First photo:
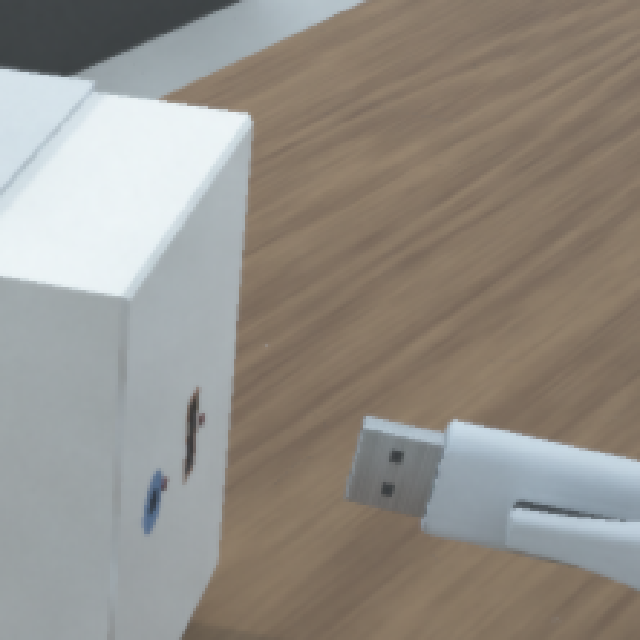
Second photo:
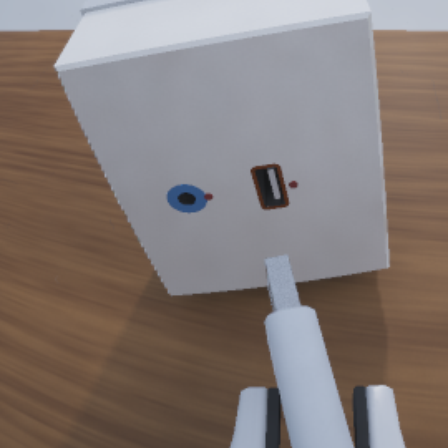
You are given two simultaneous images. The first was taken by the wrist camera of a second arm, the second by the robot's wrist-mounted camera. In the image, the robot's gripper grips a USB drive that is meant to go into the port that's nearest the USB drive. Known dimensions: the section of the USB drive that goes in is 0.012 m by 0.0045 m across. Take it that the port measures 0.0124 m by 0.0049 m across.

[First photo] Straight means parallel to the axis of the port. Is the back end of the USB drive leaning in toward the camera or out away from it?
away
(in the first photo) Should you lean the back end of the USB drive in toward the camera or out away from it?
toward
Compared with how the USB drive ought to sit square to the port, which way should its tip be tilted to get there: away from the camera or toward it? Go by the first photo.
Away from the camera
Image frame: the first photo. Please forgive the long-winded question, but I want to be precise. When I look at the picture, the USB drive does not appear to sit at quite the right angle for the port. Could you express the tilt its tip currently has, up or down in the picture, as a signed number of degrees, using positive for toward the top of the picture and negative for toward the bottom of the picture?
+2°
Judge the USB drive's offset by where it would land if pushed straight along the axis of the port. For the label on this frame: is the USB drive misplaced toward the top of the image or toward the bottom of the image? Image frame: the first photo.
Top
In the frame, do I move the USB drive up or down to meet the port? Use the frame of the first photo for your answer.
down
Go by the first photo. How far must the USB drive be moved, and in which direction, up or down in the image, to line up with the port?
1.1 mm down
